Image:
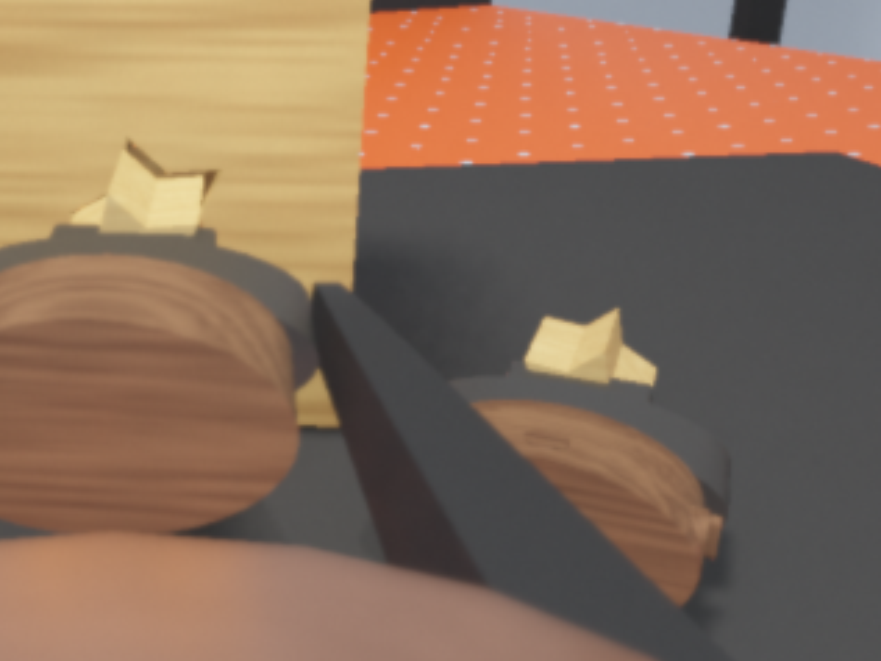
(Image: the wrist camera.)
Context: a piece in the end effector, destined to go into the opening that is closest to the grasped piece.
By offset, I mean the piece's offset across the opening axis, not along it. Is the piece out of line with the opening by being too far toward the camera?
Yes
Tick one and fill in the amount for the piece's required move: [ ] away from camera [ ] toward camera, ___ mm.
Away from camera, 7 mm
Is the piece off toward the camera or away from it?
toward
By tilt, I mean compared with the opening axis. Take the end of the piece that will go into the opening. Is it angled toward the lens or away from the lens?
Toward the lens
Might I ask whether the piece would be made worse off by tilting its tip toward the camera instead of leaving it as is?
Yes
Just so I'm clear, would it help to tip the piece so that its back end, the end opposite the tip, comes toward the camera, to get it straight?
Yes
